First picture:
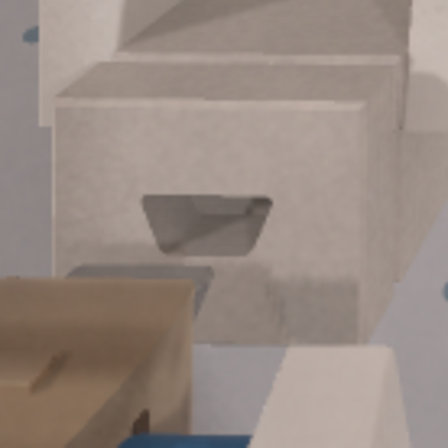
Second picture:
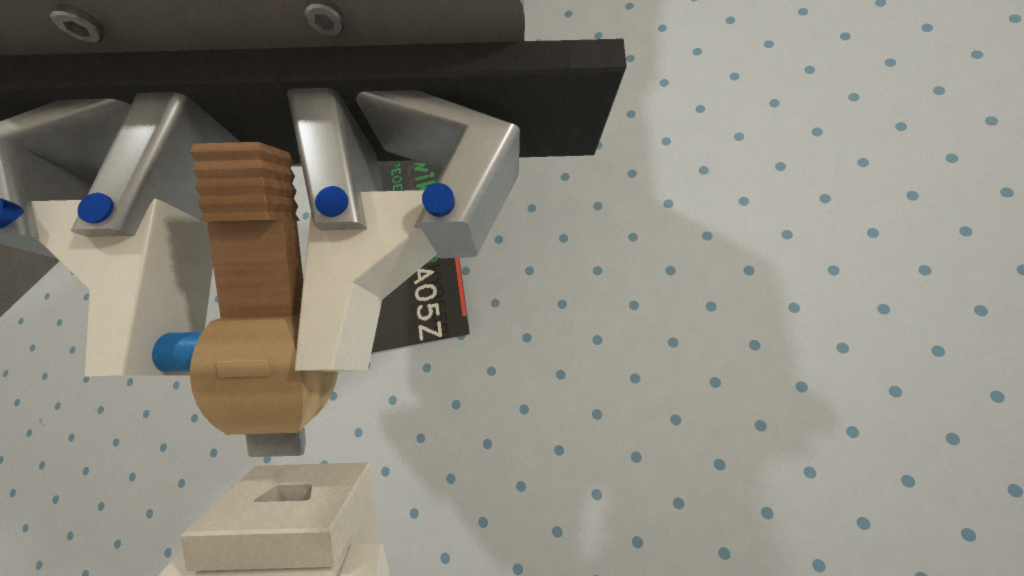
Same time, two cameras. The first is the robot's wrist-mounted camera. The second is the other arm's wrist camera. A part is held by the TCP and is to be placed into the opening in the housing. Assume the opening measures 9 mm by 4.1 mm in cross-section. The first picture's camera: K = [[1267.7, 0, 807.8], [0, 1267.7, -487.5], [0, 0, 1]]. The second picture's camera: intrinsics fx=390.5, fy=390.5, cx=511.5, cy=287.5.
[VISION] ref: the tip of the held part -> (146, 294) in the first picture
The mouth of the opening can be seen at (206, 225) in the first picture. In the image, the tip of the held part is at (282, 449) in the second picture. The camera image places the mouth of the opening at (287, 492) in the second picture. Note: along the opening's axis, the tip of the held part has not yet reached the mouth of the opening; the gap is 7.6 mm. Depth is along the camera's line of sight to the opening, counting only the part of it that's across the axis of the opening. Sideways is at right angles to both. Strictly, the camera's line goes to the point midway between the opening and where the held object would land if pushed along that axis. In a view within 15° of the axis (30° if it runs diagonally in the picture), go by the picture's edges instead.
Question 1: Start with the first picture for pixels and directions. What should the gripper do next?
It's lined up and straight, so slide it straight in.
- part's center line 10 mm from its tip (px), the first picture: (47, 408)
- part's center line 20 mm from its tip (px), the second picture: (267, 329)
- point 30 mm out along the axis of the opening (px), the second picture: (265, 314)
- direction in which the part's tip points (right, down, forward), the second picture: [0.03, 0.99, 0.15]
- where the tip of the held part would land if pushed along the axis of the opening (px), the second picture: (287, 492)
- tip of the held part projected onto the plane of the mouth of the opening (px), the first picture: (206, 225)
